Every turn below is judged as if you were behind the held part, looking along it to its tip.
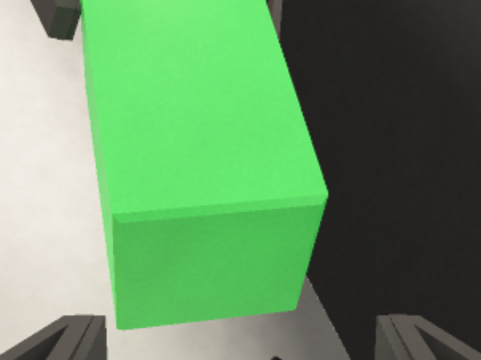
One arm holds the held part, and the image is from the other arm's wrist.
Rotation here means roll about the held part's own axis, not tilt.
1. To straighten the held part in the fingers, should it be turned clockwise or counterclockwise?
Counterclockwise
